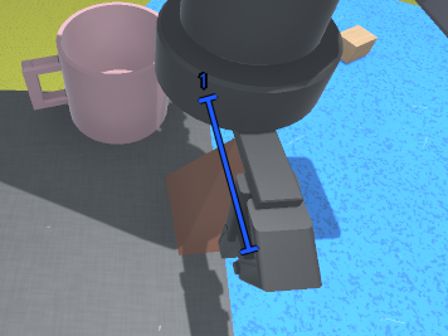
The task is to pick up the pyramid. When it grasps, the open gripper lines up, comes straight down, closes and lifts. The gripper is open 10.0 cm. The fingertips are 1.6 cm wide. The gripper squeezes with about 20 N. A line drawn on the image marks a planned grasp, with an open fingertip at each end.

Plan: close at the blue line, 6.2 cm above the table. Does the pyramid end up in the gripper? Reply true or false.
true
